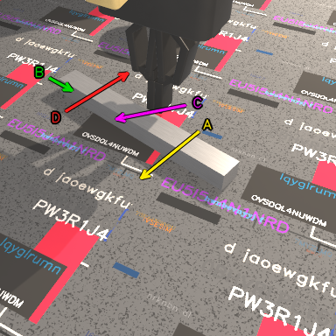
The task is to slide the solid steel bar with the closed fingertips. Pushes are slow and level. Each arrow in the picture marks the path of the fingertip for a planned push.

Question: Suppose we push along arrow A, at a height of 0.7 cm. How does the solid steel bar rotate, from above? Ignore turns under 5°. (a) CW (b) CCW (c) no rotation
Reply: a
